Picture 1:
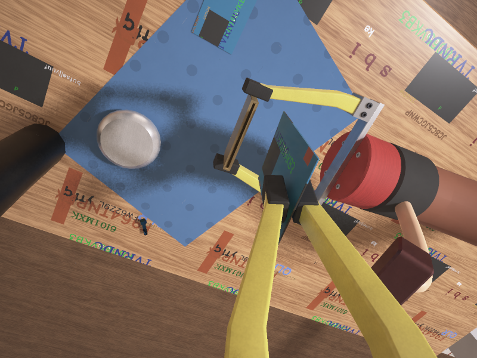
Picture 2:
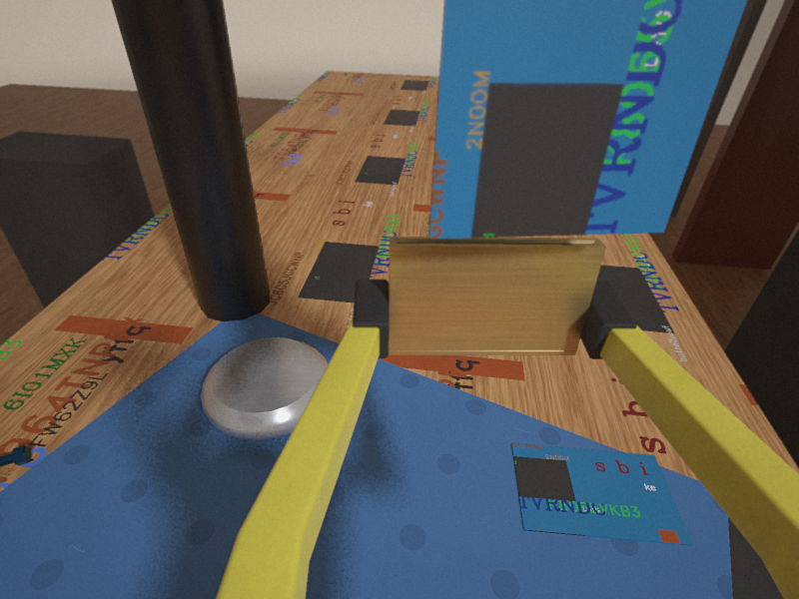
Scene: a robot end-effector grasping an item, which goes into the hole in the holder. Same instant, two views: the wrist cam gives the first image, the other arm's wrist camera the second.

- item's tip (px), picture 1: [270, 146]
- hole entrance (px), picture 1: [239, 137]
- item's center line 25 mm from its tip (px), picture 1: [275, 159]
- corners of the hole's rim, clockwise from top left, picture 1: [252, 104], [255, 105], [228, 167], [226, 167]
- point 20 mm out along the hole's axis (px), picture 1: [240, 146]
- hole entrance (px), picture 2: [496, 241]
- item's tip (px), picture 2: [548, 235]
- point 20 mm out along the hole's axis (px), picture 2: [507, 169]
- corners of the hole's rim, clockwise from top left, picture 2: [398, 239], [592, 241], [594, 244], [398, 242]
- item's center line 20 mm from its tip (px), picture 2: [568, 143]
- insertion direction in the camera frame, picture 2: [-0.02, 0.85, 0.53]
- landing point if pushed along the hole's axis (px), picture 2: [539, 280]
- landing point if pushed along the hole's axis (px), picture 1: [268, 141]

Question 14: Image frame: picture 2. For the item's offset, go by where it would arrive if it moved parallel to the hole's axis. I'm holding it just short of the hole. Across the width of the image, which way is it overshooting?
To the right.

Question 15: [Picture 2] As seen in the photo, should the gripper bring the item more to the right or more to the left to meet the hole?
It should bring it more to the left.

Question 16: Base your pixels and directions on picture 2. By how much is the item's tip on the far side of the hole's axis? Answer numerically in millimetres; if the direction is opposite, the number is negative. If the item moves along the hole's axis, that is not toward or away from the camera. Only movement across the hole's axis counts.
-19.1

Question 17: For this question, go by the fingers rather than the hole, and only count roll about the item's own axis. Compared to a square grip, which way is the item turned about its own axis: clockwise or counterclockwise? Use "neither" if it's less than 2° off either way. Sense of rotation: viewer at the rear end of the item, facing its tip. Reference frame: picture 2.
clockwise

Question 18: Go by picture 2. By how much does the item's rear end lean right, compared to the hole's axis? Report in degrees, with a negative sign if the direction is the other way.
0.3

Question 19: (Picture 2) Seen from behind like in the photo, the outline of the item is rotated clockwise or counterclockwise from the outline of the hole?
counterclockwise

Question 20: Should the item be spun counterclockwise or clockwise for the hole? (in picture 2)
Clockwise
